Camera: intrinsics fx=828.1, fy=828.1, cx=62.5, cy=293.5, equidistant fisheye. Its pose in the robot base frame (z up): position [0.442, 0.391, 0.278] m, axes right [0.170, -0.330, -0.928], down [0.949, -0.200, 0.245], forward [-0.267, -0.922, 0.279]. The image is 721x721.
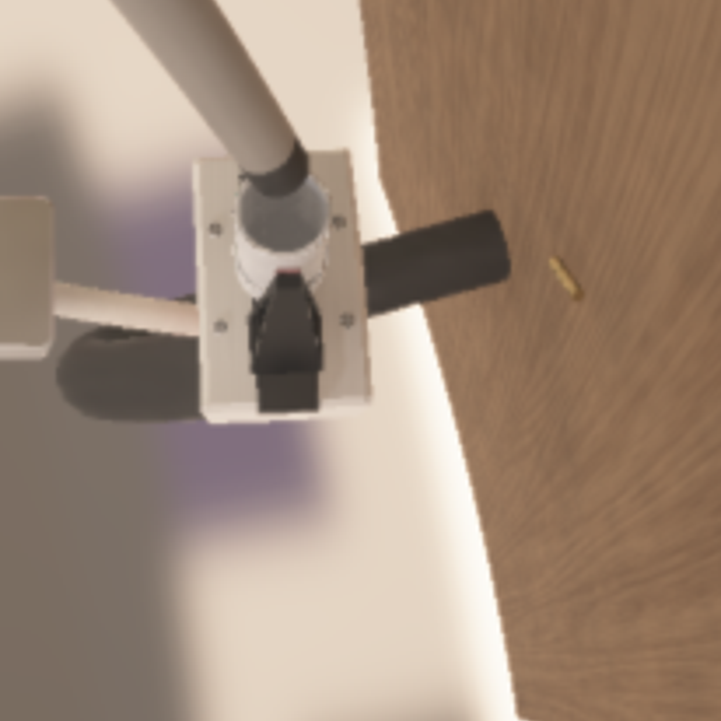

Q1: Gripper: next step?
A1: Swing the held marker's tail end 18° to the right and 6° nearer to the camera, pivoting on its leading end. Shift the held marker 6.7 mm nearer to the camera. Then slide it straight in.
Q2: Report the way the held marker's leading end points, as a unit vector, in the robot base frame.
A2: [0.19, -0.97, -0.17]
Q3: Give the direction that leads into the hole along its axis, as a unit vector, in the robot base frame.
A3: [0.00, -0.99, 0.10]
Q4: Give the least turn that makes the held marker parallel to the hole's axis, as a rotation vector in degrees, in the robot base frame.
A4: [-16, -1, -11]
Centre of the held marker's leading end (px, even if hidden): (280, 170)
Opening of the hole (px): (283, 209)
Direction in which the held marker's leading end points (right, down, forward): [0.51, 0.33, 0.79]
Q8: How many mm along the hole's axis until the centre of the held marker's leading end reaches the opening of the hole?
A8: Unclear at this size: roughly 2 to 24 mm. A closer look would settle it.
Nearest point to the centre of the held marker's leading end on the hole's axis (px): (284, 196)
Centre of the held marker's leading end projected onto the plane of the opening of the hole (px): (280, 185)
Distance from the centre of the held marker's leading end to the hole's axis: 6.7 mm
